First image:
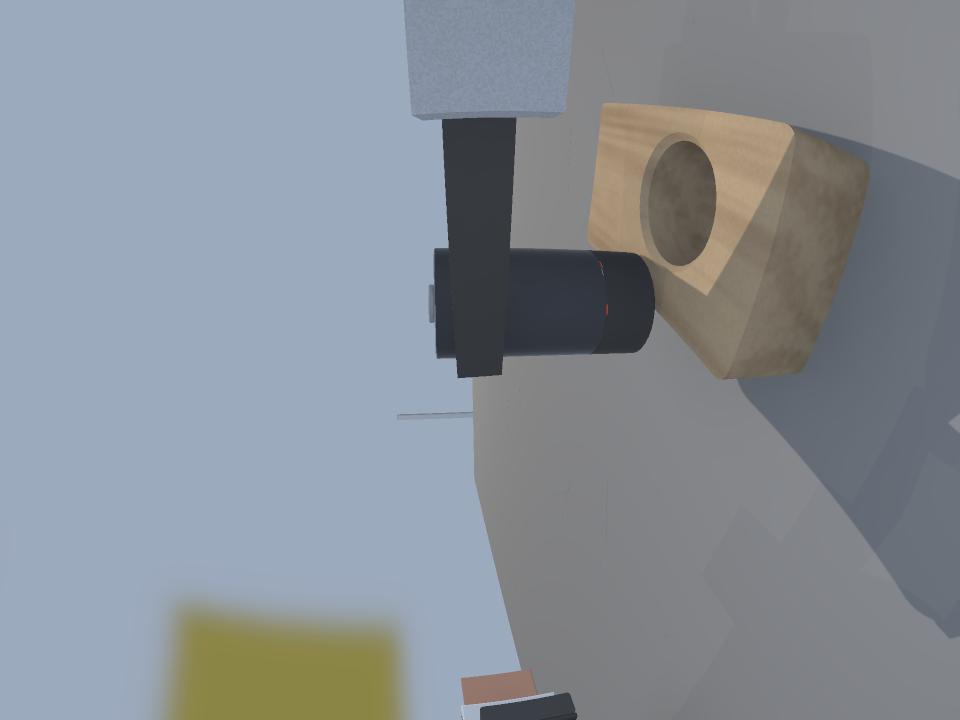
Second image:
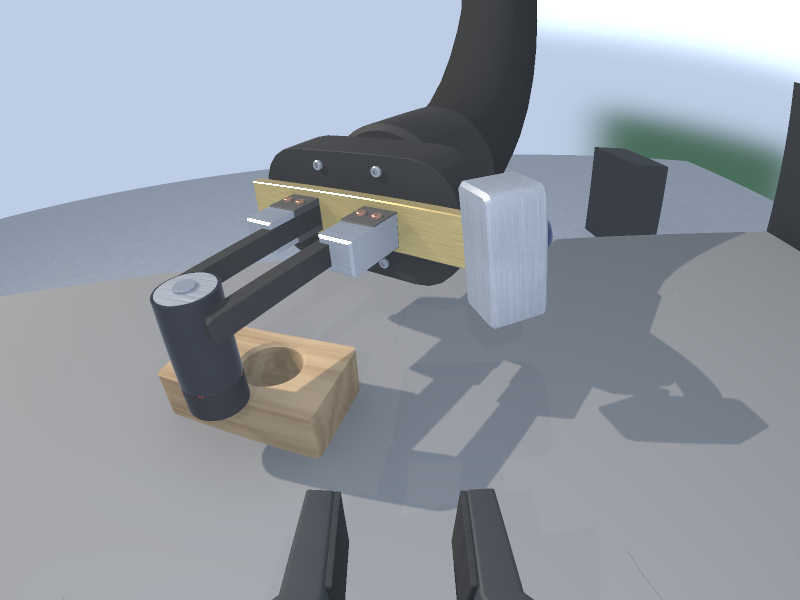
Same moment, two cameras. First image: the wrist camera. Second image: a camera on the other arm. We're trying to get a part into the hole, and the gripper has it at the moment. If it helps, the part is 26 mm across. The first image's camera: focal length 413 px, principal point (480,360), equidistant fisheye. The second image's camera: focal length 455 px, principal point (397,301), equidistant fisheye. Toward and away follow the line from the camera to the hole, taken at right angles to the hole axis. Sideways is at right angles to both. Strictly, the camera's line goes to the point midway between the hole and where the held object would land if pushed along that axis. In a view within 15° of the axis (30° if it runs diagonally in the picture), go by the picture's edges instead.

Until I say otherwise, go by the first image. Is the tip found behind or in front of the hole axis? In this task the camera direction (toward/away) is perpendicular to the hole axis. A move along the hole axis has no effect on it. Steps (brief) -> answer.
The first image: tip at (631,302), hole at (672,202)
The second image: tip at (219,399), hole at (271,362)
Let g be the gap along the axis, d the offset away from the first image's camera, and s the offset downward in the first image
s ≈ 24.9 mm
In the first image it looks 7.7 mm out along the axis: 0.85 g + 0.53 d - 0.08 s = 7.7
In the second image it looks -23.9 mm across the axis (right is positive): -0.94 d - 0.33 s = -23.9
Solving: g = 1.0 mm, d = 16.7 mm
So: Behind
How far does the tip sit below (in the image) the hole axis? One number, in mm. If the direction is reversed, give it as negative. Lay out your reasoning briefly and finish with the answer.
Tip at (631,302), hole at (672,202)
Gap along the axis ≈ 1.2 mm
Pushed straight in, it lands at (635,302)
Its miss has a component of 103.5 px toward the bottom of the picture
Scale that way ≈ 4.17 px/mm
Offset = 103.5 / 4.17 = 24.8 mm
So: 24.8
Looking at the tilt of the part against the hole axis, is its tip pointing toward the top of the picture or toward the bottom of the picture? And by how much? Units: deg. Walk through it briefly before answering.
Tip at (631,302)
50 mm back along its center line: (434,303)
If it were straight, that would be at (434,303)
The difference has a component of 0.0 px toward the top of the picture
At about 4.22 px/mm, that's 0.0 / 4.22 = 0.0 mm
Its back end leans asin(0.0 / 50) = 0° that way
So: 0°
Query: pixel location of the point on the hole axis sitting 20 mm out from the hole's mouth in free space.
(589,192)
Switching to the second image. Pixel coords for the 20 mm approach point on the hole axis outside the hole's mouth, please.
(262,324)
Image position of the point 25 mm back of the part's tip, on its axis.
(202,348)
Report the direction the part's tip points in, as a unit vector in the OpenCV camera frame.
[0.03, 0.86, 0.51]
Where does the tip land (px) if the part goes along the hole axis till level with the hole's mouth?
(220,401)
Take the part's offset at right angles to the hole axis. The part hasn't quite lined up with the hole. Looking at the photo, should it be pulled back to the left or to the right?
It should be pulled back to the right.
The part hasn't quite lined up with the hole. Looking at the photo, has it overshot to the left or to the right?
It has overshot to the left.
